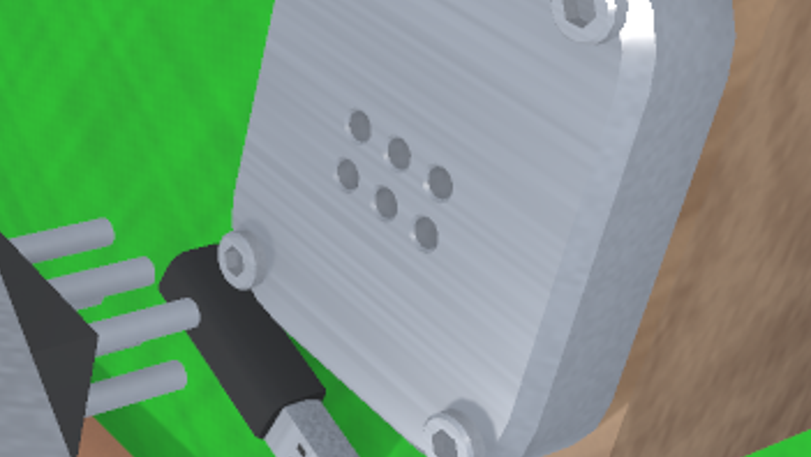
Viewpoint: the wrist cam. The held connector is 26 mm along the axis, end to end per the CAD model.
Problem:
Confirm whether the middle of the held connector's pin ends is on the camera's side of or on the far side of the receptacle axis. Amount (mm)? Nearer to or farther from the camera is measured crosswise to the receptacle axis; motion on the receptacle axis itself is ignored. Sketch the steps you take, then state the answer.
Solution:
Tip at [140, 301], receptacle at [390, 179]
Gap along the axis ≈ 36.7 mm
Pushed straight in, it lands at [514, 203]
Its miss has a component of 112.8 px towards the camera
Scale that way ≈ 8.51 px/mm
Offset = 112.8 / 8.51 = 13.3 mm
Final answer: 13.3 mm to the camera's side
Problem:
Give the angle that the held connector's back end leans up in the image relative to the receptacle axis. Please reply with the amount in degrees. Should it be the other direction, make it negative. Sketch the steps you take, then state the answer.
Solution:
Tip at [140, 301]
10 mm back along its center line: [16, 333]
If it were straight, that would be at [16, 333]
The difference has a component of 0.0 px up in the image
At about 15.44 px/mm, that's 0.0 / 15.44 = 0.0 mm
Its back end leans asin(0.0 / 10) = 0° that way
Final answer: 0
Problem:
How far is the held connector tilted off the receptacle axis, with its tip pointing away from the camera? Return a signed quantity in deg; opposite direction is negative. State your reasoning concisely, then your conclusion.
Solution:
If it were straight, the held connector would be seen about 57° from end-on
It's seen about 57° from end-on
Its back end leans 57 - 57 = 0°
Final answer: 0
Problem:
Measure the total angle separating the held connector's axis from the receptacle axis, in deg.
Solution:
0
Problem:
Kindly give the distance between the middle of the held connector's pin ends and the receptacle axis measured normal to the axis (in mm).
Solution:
14.0
